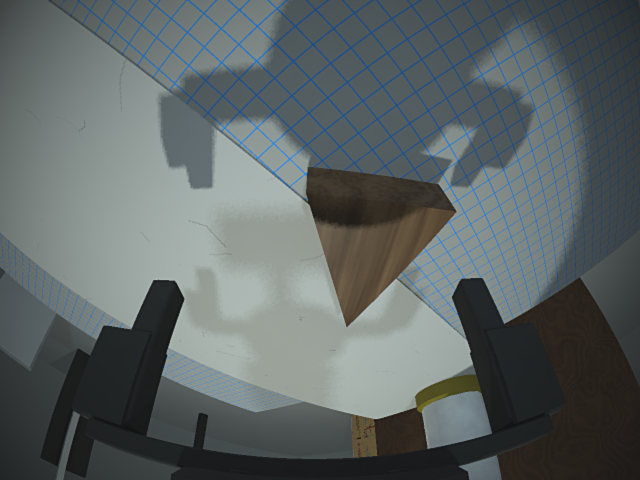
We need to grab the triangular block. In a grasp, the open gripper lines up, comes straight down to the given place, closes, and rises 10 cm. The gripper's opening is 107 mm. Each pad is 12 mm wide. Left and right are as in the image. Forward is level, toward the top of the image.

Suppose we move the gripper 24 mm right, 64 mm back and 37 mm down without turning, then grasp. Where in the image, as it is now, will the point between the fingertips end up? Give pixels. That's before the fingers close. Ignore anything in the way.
[356, 310]

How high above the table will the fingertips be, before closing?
8 mm

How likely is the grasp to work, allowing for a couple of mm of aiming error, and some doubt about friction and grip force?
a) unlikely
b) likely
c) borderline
c

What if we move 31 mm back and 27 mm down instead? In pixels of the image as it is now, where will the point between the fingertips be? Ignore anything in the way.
[318, 288]

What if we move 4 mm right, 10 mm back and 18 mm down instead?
[327, 275]
